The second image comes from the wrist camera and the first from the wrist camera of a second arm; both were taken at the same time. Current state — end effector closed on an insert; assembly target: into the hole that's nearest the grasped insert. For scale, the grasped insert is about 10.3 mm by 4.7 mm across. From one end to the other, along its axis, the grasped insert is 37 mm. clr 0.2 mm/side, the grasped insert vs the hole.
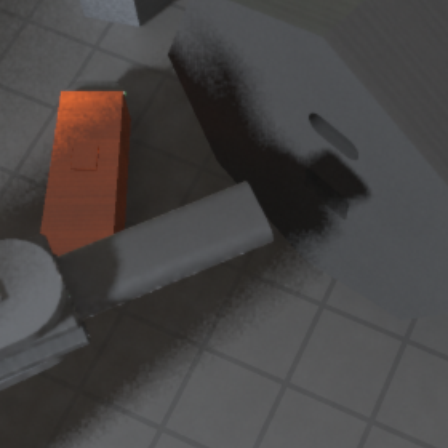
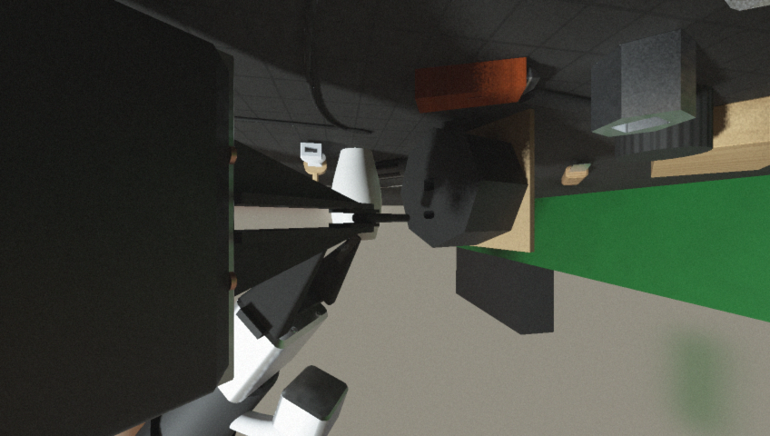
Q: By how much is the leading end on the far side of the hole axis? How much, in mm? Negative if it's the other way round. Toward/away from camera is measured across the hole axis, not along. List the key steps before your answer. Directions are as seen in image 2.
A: Image 2: leading end at (402, 217), hole at (428, 214)
Image 1: leading end at (259, 211), hole at (333, 136)
Let g be the gap along the axis, d the offset away from image 2's camera, and s the offset downward in image 2
s ≈ 2.1 mm
In image 2 it looks 15.1 mm out along the axis: 0.79 g + 0.62 d = 15.1
In image 1 it looks 0.6 mm across the axis (down is positive): 0.94 d - 0.34 s = 0.6
Solving: g = 18.0 mm, d = 1.4 mm
So: 1.4
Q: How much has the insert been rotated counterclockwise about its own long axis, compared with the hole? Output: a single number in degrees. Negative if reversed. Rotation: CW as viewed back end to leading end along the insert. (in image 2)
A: 0
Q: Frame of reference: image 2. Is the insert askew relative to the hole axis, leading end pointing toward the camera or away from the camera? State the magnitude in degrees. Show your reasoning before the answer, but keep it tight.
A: If it were straight, the insert would be seen about 57° from end-on
It's seen about 36° from end-on
Its back end leans 57 - 36 = 21° toward the camera, so its leading end points away from the camera
So: 21 degrees away
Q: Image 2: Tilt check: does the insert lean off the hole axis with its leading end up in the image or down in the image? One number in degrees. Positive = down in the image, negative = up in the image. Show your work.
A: Leading end at (402, 217)
30 mm back along its center line: (368, 217)
If it were straight, that would be at (356, 217)
The difference has a component of 0.1 px up in the image
At about 1.91 px/mm, that's 0.1 / 1.91 = 0.1 mm
Its back end leans asin(0.1 / 30) = 0° that way
So: 0
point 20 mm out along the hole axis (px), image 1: (243, 219)
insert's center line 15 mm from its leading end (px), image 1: (165, 249)
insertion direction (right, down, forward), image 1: [0.69, -0.68, 0.24]
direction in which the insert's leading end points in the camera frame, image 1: [0.91, -0.39, 0.14]
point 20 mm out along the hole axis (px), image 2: (401, 214)
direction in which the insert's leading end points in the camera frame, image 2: [0.63, 0.00, 0.77]
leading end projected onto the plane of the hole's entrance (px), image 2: (427, 218)
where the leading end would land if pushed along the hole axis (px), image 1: (341, 134)
